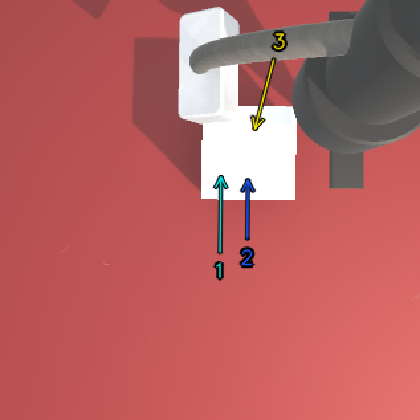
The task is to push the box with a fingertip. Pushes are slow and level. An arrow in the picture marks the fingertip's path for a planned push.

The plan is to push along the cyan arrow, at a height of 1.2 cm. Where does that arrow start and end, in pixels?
From [220, 252] to [220, 176]

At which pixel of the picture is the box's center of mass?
[247, 155]

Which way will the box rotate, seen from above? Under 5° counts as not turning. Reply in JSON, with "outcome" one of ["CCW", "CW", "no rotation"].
{"outcome": "CW"}
